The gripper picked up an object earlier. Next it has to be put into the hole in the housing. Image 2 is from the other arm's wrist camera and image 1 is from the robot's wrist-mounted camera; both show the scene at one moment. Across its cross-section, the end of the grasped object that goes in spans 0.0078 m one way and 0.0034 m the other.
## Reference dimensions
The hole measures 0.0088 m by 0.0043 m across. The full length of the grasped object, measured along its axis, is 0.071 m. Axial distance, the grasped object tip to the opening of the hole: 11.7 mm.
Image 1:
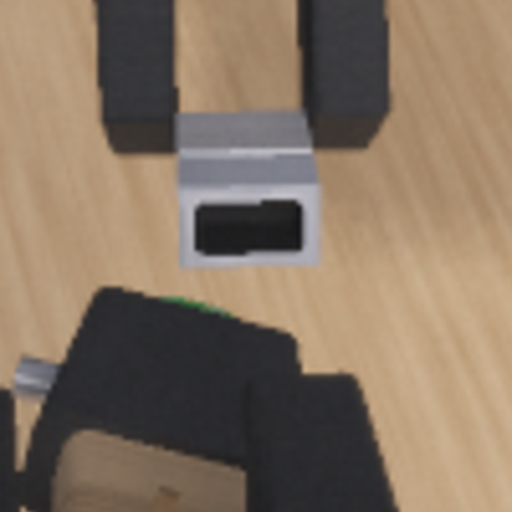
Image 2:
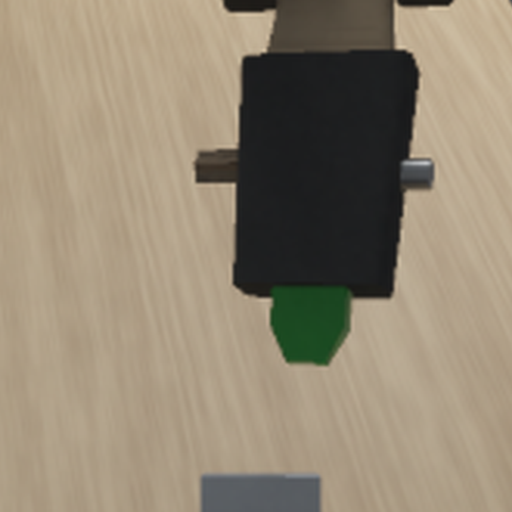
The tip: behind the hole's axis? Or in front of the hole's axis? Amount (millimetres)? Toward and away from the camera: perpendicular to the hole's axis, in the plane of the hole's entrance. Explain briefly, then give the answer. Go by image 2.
Image 2: tip at (306, 363), hole at (260, 475)
Image 1: tip at (195, 312), hole at (249, 228)
Let g be the gap along the axis, d the offset away from image 2's camera, and s the offset to the right in image 2
s ≈ 4.6 mm
In image 2 it looks 11.5 mm out along the axis: 1.0 g - 0.08 d = 11.5
In image 1 it looks 6.1 mm out along the axis: 0.33 g + 0.94 d - 0.09 s = 6.1
Solving: g = 11.7 mm, d = 2.8 mm
=> Behind, 2.8 mm

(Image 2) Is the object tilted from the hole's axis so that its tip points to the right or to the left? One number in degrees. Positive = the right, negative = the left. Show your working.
Tip at (306, 363)
30 mm back along its center line: (329, 78)
If it were straight, that would be at (308, 77)
The difference has a component of 21.4 px to the right
At about 9.64 px/mm, that's 21.4 / 9.64 = 2.2 mm
Its rear end leans asin(2.2 / 30) = 4° that way, so its tip points to the left
=> -4

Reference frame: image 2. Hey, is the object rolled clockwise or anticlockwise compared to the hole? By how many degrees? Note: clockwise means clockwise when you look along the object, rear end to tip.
Clockwise, 16°

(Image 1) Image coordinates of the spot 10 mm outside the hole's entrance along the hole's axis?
(253, 270)

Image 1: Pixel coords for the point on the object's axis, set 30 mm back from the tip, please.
(163, 485)

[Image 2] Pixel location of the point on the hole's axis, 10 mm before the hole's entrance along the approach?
(261, 375)

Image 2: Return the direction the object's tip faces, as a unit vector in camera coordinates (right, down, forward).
[-0.08, 0.99, -0.08]

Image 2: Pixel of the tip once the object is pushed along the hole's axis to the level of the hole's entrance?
(306, 478)

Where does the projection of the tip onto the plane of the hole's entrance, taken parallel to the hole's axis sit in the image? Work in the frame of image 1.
(194, 259)
